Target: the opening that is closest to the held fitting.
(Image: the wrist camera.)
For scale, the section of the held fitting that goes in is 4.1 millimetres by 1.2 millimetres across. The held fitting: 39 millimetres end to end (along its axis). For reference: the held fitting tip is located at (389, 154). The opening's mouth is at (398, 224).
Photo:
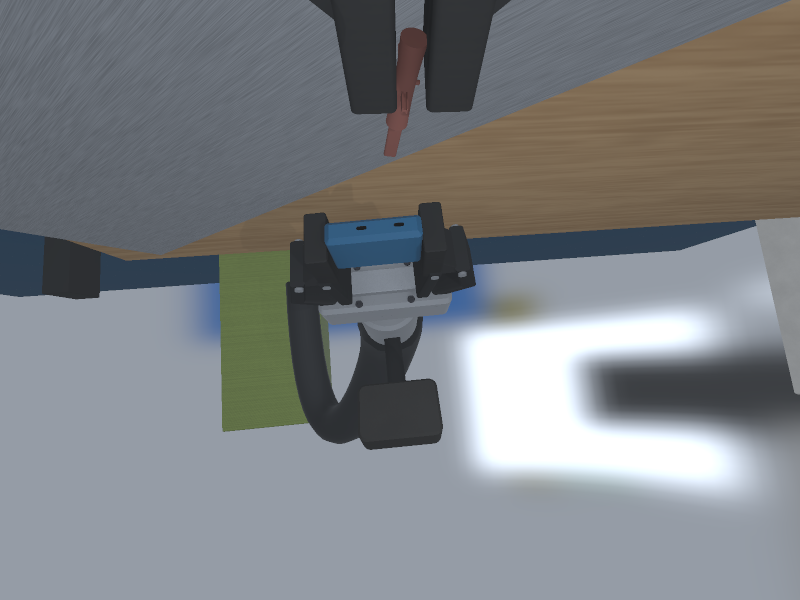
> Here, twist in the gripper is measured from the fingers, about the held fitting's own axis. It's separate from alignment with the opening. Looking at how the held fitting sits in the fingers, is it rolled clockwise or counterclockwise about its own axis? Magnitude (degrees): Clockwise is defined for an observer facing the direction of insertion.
Can't tell exactly from this view: somewhere between 5 degrees clockwise and 24 degrees counterclockwise. I'd look again from closer, or from another side.
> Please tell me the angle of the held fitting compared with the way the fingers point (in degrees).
11
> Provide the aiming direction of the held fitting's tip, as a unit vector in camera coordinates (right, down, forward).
[-0.17, 0.26, 0.95]
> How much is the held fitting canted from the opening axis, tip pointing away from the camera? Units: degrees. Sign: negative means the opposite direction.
3
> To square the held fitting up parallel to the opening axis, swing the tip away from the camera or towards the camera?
towards
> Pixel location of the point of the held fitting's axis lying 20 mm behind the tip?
(400, 105)
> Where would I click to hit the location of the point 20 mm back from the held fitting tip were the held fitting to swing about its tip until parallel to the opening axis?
(386, 102)
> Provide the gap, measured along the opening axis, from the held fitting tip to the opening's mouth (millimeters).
46.0
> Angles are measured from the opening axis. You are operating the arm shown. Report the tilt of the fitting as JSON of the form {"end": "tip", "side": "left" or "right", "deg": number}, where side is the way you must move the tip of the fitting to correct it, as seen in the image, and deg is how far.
{"end": "tip", "side": "right", "deg": 11}
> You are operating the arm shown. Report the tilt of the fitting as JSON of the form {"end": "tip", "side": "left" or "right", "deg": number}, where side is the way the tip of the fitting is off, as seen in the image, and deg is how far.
{"end": "tip", "side": "left", "deg": 11}
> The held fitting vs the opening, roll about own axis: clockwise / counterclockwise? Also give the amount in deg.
Unclear from this view: probably between 13 degrees clockwise and 17 degrees counterclockwise. A closer look or another angle would help.
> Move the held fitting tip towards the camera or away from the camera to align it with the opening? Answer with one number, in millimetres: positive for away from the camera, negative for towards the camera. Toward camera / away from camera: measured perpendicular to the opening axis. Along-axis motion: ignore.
0.8
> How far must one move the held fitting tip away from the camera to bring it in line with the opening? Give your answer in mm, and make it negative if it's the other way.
0.8
